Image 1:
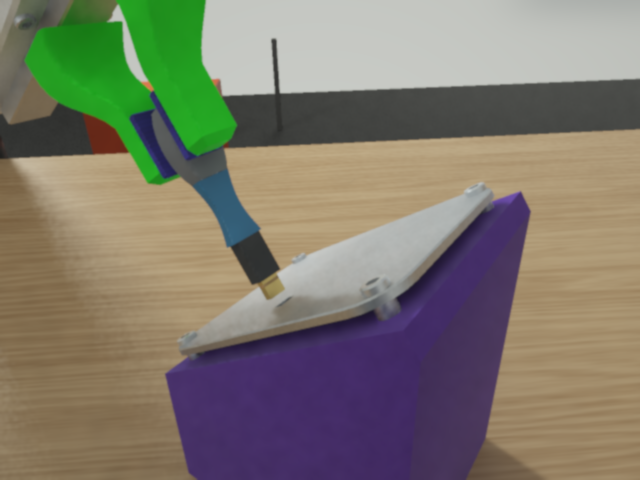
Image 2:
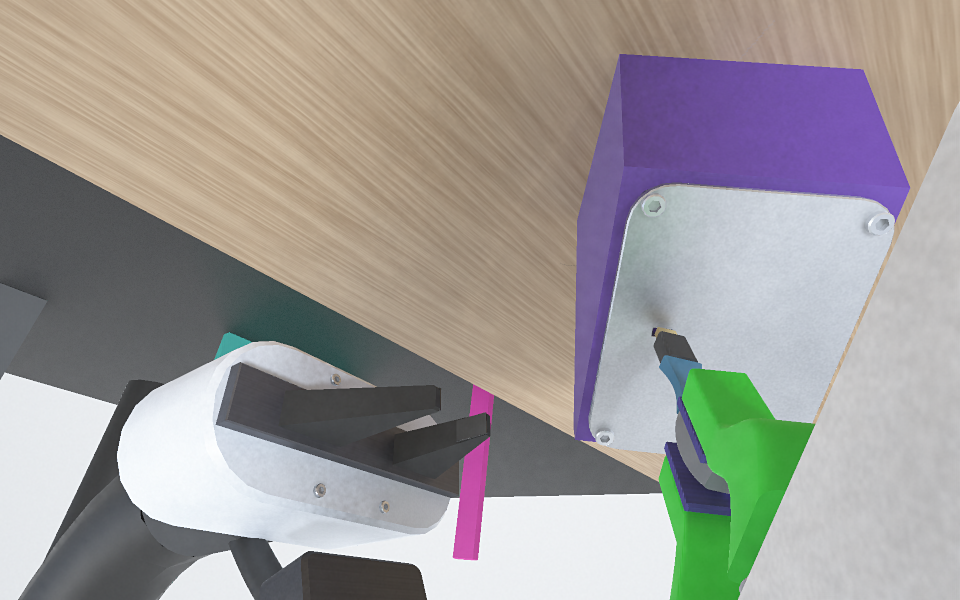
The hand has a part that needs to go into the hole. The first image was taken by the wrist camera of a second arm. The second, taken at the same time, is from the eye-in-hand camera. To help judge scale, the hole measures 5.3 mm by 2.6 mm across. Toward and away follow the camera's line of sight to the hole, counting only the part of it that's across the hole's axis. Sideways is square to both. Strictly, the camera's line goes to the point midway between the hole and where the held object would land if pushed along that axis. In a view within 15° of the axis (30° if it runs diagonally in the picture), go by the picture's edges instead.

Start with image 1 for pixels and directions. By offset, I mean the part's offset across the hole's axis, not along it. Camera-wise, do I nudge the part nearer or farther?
nearer
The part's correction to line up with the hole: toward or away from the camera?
Toward
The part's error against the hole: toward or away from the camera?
Away
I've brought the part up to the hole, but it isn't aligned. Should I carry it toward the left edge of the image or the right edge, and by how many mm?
The right edge, 1.1 mm
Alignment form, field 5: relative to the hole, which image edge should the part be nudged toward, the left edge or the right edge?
Right edge
